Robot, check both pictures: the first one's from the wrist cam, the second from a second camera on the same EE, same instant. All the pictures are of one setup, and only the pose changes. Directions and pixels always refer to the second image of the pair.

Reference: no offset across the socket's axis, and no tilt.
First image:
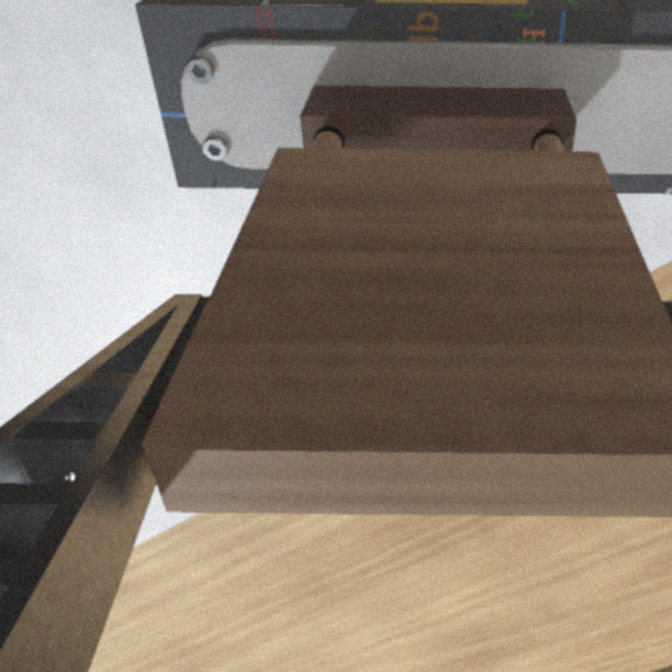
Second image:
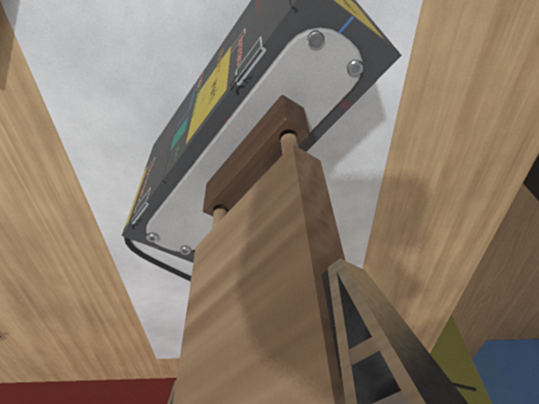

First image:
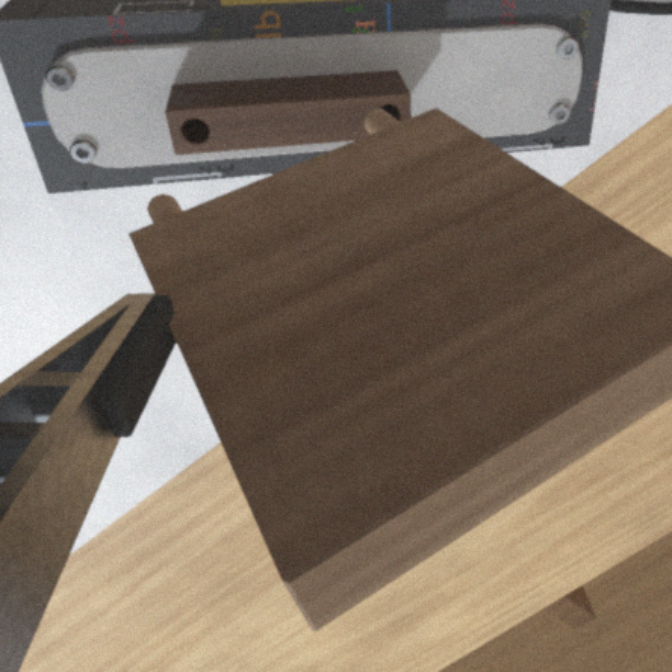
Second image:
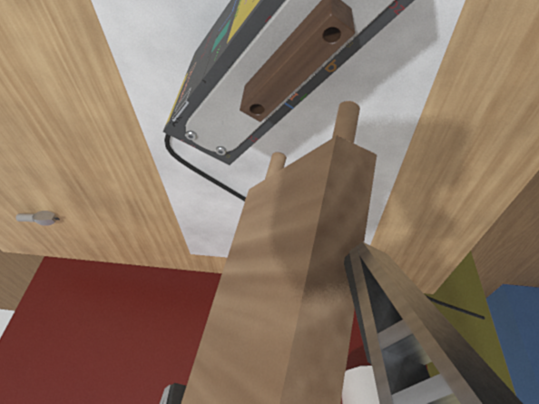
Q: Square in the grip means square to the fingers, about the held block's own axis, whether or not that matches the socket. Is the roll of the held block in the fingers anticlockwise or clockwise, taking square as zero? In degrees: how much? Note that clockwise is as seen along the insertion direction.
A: Anticlockwise, 10°

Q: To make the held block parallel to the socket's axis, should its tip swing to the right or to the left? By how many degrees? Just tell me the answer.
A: Left, 11°

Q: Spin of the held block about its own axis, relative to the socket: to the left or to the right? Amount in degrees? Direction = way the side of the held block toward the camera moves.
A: Left, 10°

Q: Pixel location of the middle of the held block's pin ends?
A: (308, 134)

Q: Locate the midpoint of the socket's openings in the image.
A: (290, 76)

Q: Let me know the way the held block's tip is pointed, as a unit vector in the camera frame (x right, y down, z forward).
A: [0.28, -0.85, 0.45]

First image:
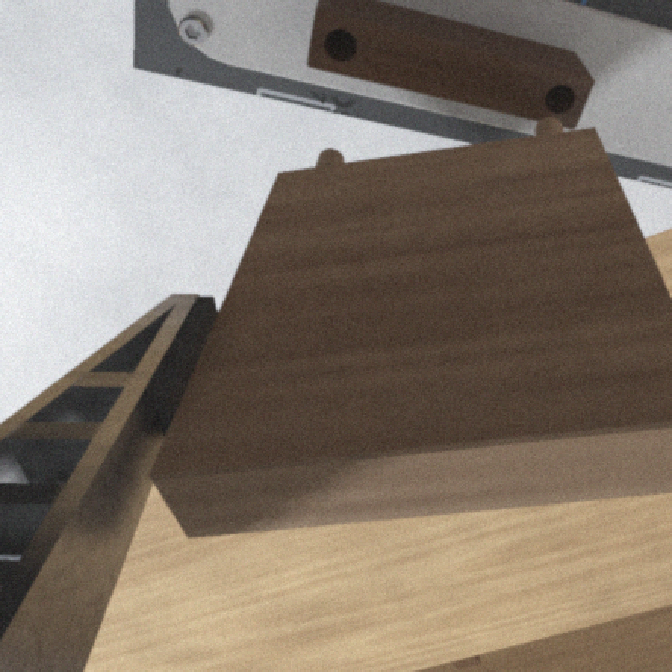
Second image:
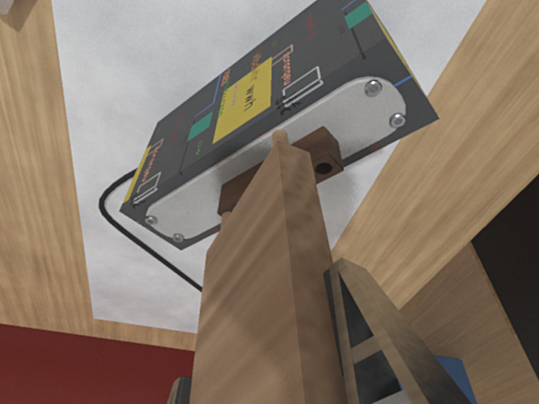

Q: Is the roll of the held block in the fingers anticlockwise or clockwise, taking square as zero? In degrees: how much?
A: Anticlockwise, 10°

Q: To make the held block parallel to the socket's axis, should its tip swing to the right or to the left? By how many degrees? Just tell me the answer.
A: Right, 4°

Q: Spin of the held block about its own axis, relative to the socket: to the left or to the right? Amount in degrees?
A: Left, 24°

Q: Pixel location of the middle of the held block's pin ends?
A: (251, 178)

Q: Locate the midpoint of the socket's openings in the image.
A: (276, 193)

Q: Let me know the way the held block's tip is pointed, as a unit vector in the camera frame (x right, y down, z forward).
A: [-0.02, -0.58, 0.82]
